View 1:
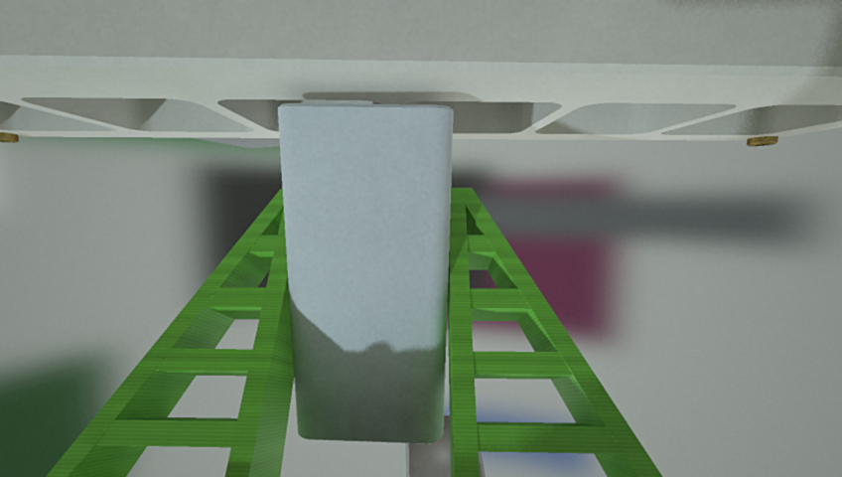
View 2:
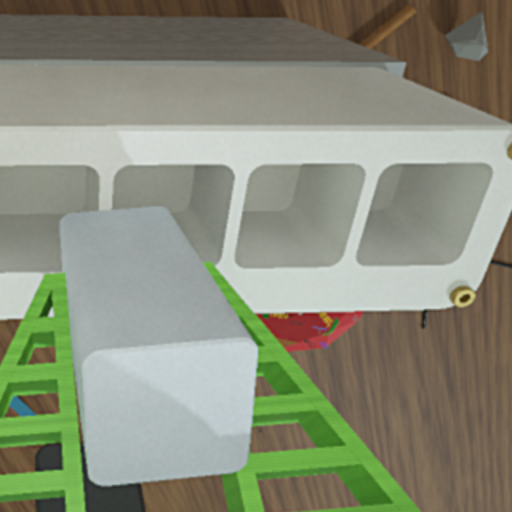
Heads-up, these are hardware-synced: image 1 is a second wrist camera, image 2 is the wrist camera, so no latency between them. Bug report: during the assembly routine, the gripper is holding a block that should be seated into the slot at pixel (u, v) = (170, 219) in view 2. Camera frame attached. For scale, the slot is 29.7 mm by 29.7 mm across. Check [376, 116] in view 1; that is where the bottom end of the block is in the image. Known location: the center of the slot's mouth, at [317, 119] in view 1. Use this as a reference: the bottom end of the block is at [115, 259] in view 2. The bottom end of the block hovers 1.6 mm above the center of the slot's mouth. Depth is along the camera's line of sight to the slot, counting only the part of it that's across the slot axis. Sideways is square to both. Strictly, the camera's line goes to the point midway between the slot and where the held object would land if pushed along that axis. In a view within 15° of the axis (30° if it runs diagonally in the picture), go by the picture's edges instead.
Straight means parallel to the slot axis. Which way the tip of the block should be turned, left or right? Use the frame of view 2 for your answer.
It should be turned to the right.
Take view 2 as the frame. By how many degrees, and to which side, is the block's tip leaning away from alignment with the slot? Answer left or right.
3 degrees, left
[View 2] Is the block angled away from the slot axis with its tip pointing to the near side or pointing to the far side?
far side
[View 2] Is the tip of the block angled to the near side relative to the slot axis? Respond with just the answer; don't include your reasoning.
no
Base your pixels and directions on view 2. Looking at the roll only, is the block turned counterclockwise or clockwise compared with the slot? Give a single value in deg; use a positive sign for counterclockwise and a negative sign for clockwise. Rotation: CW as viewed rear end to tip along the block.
4
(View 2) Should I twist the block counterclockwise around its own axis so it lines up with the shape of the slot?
no
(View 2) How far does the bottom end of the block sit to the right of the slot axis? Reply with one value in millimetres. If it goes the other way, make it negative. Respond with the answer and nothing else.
-16.1
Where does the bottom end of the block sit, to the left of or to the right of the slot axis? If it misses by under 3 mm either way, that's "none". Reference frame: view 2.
left
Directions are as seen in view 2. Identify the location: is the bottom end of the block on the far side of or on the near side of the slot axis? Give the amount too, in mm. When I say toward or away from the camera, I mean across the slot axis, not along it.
4.7 mm to the far side
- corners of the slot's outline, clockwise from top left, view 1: [207, 98], [383, 100], [390, 133], [272, 132]
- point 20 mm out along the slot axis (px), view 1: [320, 213]
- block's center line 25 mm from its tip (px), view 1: [377, 247]
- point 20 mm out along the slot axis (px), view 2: [189, 261]
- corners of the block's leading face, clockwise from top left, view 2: [60, 215], [167, 206], [166, 300], [67, 308]
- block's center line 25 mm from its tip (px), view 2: [133, 310]
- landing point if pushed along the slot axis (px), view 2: [115, 256]
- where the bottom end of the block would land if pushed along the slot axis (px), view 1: [376, 107]
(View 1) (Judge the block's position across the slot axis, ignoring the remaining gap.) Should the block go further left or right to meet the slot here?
left
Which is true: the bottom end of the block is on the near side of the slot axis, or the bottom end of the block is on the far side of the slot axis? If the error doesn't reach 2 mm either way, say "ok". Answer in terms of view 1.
near side
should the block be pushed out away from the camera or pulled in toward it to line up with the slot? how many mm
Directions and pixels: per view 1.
pushed out away from the camera, 12.3 mm
